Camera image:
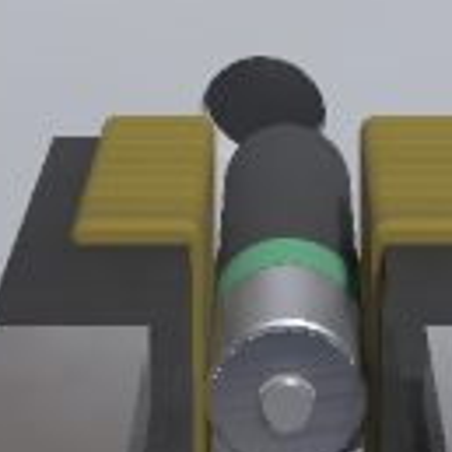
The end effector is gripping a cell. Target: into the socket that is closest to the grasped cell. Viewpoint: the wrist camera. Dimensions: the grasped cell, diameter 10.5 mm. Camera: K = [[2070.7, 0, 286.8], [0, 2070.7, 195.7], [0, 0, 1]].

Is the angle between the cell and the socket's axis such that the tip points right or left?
Left
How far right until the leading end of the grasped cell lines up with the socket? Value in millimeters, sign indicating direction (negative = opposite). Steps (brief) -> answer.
Tip at (287,183), socket at (263,114)
Gap along the axis ≈ 14.2 mm
Pushed straight in, it lands at (297,115)
Its miss has a component of 33.4 px right
Scale that way ≈ 11.15 px/mm
Offset = 33.4 / 11.15 = 3.0 mm
So: -3.0
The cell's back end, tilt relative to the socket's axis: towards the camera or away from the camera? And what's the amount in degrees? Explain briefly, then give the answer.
If it were straight, the cell would be seen about 26° from end-on
It's seen about 18° from end-on
Its back end leans 26 - 18 = 8° towards the camera, so its tip points away from the camera
So: 8° towards
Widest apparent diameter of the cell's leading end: 121 px
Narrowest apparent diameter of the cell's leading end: 114 px
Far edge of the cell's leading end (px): (278,239)
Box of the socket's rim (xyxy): [201, 56, 325, 171]
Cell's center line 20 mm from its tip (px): (287,266)
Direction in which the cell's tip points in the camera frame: [0.00, -0.32, 0.95]
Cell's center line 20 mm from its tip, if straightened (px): (270,297)
